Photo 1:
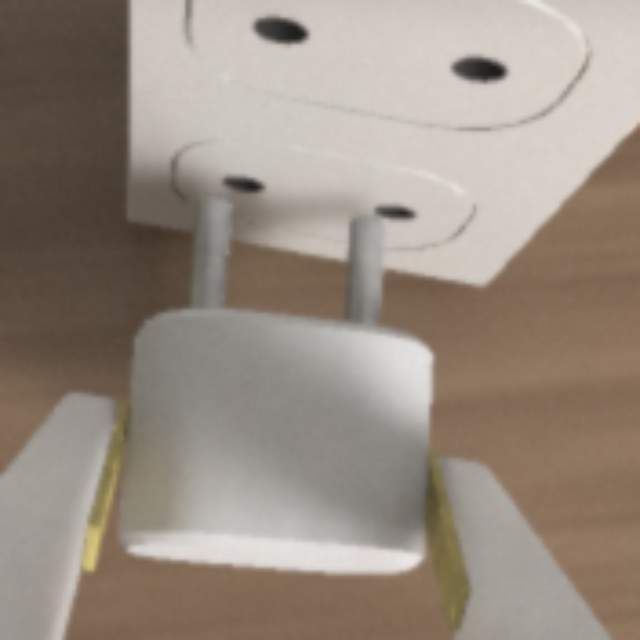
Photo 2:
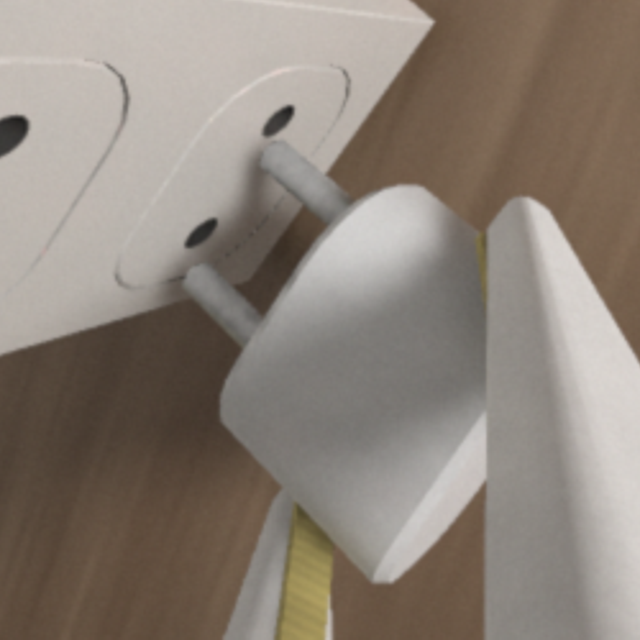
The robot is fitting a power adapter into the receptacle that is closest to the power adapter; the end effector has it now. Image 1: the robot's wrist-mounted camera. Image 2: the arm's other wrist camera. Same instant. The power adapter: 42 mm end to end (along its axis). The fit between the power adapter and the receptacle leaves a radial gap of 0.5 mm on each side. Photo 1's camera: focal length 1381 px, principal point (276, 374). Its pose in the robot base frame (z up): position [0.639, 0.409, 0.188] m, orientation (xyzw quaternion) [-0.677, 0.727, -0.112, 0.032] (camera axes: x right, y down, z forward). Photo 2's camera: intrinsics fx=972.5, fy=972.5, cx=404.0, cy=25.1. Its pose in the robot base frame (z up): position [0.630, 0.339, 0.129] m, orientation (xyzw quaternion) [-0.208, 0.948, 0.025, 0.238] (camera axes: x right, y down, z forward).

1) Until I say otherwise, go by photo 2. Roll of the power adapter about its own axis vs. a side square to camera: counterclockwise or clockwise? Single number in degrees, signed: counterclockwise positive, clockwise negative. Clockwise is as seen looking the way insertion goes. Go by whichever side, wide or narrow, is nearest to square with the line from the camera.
+25
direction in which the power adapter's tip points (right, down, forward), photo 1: [0.07, -0.98, 0.21]
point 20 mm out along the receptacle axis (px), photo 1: (294, 355)
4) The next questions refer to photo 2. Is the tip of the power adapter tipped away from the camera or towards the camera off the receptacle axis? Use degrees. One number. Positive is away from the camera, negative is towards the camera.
+3
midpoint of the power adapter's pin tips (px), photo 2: (231, 213)
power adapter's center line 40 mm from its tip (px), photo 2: (475, 438)
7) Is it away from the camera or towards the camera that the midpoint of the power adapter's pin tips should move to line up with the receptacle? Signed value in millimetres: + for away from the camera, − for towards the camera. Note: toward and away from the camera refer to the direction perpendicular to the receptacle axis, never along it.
-0.4
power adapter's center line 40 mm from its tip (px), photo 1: (269, 541)
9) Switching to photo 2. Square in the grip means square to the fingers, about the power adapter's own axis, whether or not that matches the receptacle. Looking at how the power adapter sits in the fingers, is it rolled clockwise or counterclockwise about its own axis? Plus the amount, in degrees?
clockwise, 5 degrees
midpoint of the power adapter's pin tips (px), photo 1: (291, 210)
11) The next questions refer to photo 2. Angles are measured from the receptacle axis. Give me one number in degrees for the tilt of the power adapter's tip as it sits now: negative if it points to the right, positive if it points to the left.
+5°
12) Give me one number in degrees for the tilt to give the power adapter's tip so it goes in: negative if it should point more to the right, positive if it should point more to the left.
-5°
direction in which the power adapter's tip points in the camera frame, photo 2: [-0.74, -0.54, 0.41]
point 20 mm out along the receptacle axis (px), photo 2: (343, 290)
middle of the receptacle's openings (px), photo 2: (239, 178)
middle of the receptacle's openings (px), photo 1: (319, 198)
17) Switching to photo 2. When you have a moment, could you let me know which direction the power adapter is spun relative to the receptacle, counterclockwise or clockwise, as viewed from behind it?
Clockwise
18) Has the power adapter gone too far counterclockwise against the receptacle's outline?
No
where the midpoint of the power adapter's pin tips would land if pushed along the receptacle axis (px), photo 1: (295, 189)
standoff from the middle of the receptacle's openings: 2.7 mm
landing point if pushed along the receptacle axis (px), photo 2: (218, 198)
